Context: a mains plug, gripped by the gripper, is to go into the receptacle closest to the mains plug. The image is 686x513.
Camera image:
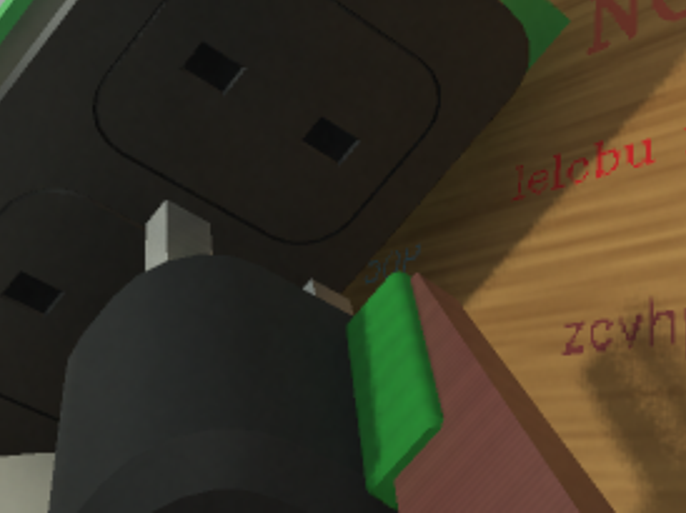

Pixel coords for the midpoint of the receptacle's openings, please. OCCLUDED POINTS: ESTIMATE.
[273, 106]

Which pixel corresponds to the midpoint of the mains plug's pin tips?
[251, 260]

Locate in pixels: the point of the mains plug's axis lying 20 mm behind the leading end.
[271, 393]

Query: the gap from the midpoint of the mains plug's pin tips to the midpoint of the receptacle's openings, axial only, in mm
23.9 mm

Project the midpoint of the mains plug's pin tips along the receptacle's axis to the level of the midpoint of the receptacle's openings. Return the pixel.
[235, 152]

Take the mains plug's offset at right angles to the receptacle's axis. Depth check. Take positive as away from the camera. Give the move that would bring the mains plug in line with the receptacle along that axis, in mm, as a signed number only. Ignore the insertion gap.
-6.3

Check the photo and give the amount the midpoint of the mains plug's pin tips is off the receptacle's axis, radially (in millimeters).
9.2 mm
